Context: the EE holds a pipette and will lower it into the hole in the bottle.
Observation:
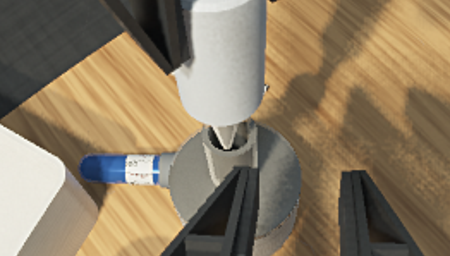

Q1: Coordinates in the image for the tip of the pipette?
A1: x=227, y=145
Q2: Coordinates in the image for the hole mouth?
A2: x=229, y=131
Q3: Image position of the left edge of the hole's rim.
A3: x=208, y=134
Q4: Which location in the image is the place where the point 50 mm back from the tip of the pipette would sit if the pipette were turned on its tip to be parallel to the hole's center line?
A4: x=211, y=33
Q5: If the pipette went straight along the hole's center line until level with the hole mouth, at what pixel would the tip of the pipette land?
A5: x=228, y=154
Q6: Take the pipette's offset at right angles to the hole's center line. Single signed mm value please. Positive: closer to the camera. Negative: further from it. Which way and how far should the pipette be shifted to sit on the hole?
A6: -7
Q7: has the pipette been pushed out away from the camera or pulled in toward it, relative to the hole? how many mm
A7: pulled in toward the camera, 7 mm
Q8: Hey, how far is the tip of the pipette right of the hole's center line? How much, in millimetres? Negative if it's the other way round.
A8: -1
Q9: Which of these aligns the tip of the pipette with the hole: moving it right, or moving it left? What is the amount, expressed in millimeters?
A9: right, 1 mm
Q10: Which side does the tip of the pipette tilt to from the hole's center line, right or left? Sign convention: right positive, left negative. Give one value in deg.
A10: -1
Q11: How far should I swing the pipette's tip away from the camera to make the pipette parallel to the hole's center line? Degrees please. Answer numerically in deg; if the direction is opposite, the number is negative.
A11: 0
